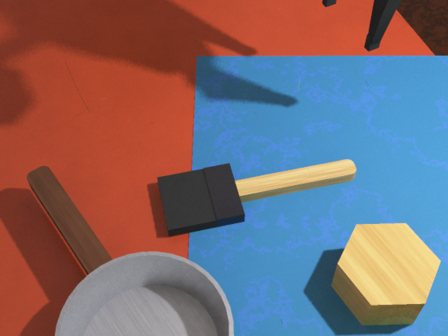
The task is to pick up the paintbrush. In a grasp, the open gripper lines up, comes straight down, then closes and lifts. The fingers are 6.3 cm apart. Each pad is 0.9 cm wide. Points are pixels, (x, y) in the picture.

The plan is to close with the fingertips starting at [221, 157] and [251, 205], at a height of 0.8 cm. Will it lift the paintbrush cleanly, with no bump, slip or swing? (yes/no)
yes
